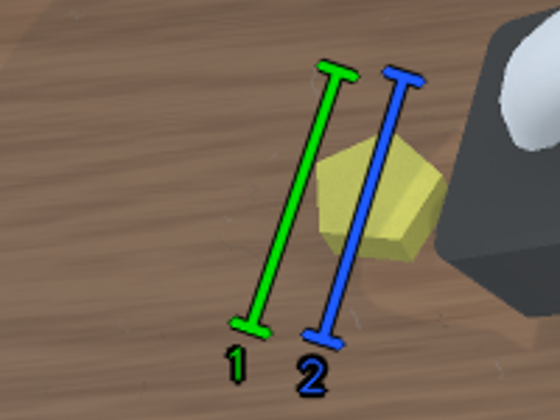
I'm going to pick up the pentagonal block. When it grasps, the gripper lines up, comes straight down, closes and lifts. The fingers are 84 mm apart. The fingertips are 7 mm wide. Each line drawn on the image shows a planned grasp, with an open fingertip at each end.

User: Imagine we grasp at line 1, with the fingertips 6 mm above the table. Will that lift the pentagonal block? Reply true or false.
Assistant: false
